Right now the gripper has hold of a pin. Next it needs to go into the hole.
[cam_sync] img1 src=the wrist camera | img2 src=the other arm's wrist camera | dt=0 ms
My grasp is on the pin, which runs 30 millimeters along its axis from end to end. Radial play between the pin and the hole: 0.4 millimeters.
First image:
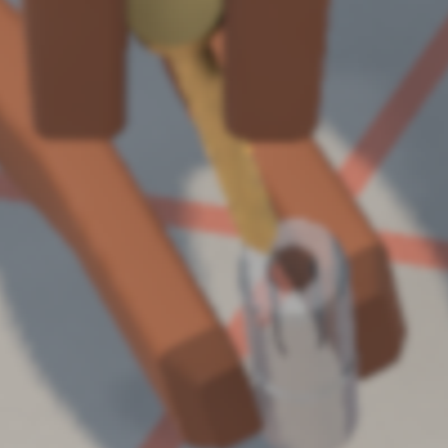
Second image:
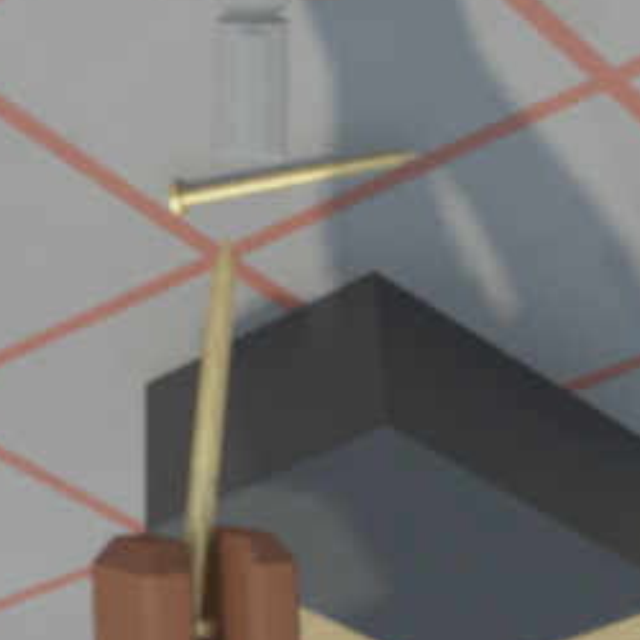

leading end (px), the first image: (266, 253)
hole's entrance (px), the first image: (292, 269)
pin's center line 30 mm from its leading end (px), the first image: (172, 1)
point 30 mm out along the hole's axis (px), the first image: (264, 27)
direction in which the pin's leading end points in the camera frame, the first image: [0.20, 0.42, 0.88]
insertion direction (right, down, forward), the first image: [0.12, 0.42, 0.90]
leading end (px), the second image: (227, 235)
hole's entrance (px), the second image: (249, 160)
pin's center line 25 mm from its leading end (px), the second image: (195, 564)
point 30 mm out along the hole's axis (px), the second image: (242, 554)
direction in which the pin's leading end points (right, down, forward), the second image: [0.11, -0.97, 0.20]
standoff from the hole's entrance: 5.9 mm
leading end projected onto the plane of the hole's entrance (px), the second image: (228, 160)
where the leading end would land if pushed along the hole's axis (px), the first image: (272, 294)
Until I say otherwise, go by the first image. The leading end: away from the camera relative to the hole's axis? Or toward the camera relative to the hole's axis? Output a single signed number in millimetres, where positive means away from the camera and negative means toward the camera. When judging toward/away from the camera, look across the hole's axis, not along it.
-1.3
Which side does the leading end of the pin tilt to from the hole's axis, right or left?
right
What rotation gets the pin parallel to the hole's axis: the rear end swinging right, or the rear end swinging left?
right
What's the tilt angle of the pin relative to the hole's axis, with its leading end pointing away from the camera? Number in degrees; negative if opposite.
-0.6
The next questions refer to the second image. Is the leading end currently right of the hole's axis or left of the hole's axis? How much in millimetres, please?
left, 1.6 mm
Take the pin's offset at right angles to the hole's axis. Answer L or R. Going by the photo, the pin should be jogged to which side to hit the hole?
R
